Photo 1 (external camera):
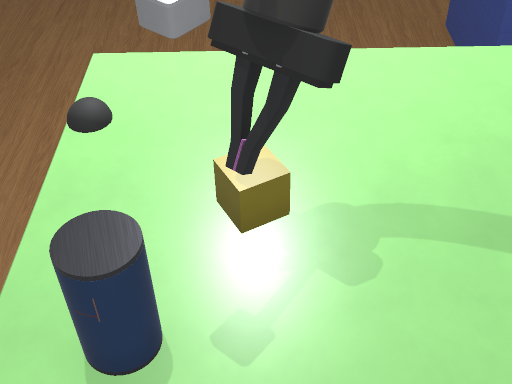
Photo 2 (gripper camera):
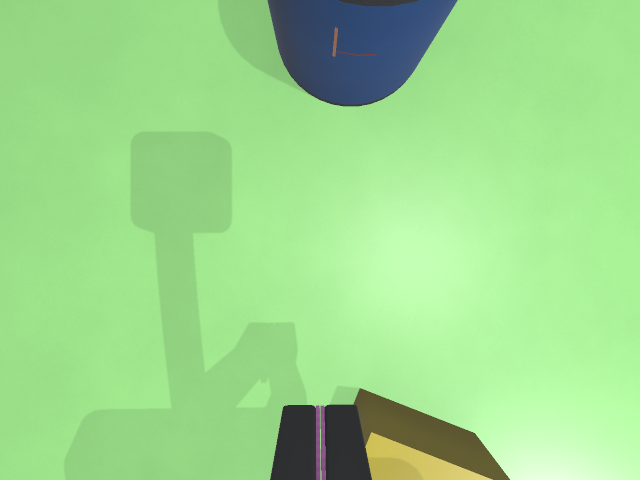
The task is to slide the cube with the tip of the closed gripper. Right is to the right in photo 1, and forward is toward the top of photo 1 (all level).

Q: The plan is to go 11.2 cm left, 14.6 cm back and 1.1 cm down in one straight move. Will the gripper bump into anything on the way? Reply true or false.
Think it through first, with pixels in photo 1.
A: Path of the gripper's tip: (238, 169) to (72, 319)
Height above the table: 10.5 cm to 9.4 cm
After 10.3 cm, a finger hits the can at (140, 241).
Answer: true
